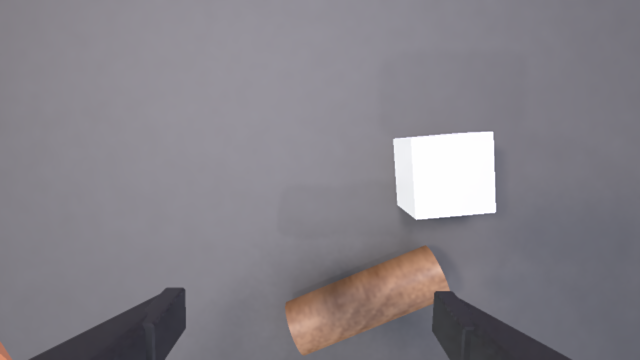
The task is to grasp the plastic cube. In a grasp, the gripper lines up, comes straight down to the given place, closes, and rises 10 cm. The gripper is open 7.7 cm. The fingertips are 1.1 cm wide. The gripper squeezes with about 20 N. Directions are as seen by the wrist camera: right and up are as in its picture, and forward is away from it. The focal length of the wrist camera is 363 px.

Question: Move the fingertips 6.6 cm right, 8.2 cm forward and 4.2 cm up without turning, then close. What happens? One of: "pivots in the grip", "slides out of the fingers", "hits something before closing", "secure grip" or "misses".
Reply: secure grip

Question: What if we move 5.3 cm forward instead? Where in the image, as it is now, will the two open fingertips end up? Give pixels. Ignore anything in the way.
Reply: (228, 267) and (396, 269)

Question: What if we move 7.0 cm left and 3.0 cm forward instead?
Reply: (35, 281) and (232, 283)
